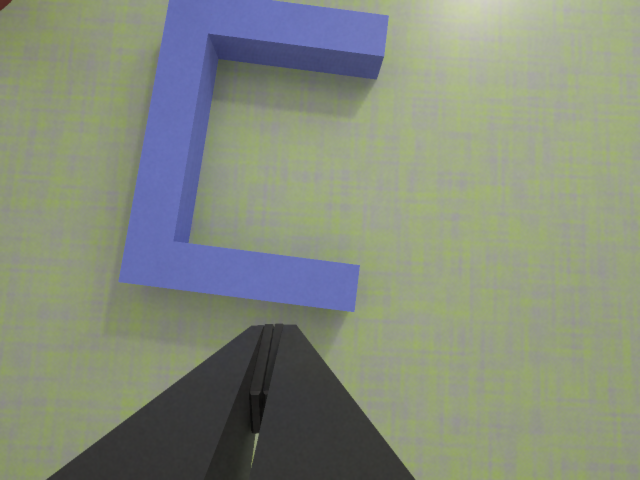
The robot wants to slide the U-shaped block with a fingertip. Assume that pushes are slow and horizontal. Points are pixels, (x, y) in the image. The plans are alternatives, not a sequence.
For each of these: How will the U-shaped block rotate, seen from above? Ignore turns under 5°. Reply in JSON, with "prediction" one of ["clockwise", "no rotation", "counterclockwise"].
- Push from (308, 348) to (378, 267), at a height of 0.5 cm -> {"prediction": "counterclockwise"}
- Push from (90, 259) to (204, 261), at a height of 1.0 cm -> {"prediction": "counterclockwise"}
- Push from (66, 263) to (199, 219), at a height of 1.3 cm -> {"prediction": "counterclockwise"}
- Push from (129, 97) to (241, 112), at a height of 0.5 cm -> {"prediction": "clockwise"}
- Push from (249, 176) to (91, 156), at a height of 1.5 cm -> {"prediction": "clockwise"}
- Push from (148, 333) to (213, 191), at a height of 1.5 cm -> {"prediction": "no rotation"}
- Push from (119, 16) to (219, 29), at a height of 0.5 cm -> {"prediction": "clockwise"}
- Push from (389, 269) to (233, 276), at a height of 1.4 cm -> {"prediction": "clockwise"}
